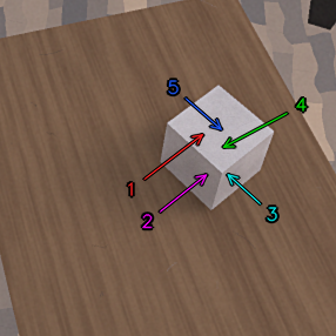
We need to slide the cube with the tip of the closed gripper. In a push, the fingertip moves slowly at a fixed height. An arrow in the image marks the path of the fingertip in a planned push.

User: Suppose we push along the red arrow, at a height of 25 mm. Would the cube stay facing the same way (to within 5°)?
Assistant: No.
